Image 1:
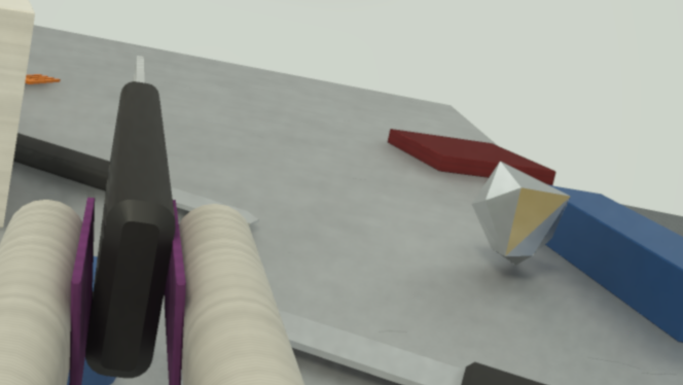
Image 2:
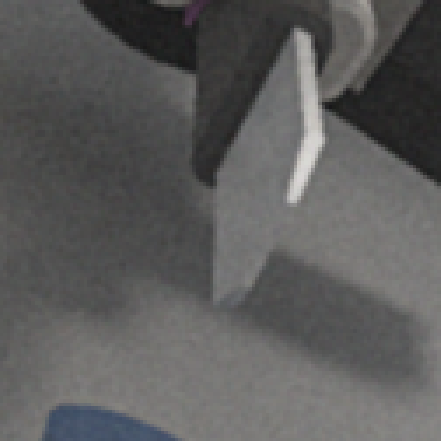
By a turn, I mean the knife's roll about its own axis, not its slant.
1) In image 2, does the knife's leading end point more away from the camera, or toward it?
toward

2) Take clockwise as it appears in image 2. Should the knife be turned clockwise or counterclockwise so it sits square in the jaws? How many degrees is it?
clockwise, 7°

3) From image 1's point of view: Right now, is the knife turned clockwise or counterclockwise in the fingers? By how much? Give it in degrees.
clockwise, 7°

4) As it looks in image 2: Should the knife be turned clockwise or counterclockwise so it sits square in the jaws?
clockwise

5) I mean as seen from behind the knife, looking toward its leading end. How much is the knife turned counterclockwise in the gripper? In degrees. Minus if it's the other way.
-7
